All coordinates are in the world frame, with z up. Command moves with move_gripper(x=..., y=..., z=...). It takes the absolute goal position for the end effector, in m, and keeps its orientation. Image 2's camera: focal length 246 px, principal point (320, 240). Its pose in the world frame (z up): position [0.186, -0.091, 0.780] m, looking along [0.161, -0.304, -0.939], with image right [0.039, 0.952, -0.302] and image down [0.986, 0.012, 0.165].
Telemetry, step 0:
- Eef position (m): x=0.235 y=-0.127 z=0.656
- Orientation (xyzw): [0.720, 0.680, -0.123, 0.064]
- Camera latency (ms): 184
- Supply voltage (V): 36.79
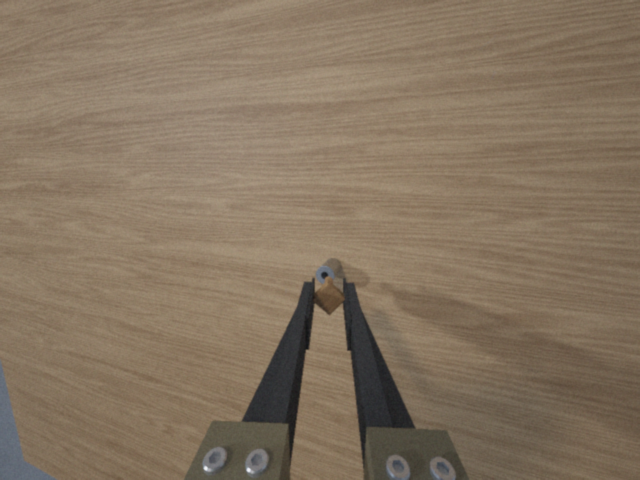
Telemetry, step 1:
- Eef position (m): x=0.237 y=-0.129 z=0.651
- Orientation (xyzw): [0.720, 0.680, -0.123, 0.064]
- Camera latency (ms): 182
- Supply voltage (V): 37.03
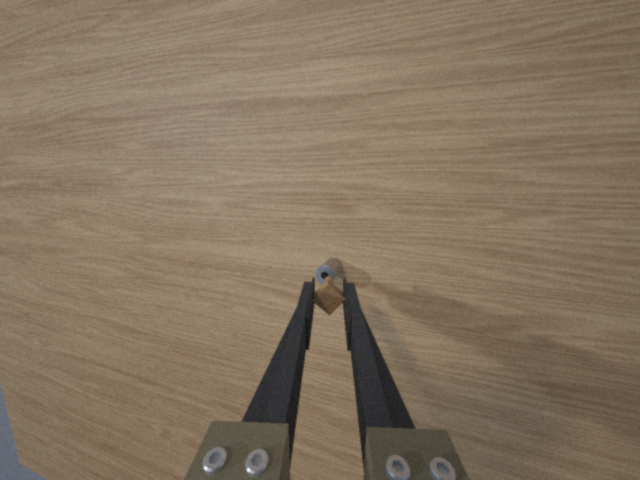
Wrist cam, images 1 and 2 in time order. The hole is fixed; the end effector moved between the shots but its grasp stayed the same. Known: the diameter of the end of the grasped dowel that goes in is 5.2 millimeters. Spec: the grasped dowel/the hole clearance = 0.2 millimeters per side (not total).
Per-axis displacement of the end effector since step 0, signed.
x=0.002 y=-0.002 z=-0.005
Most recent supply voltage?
37.03 V
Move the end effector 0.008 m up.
move_gripper(x=0.237, y=-0.129, z=0.659)
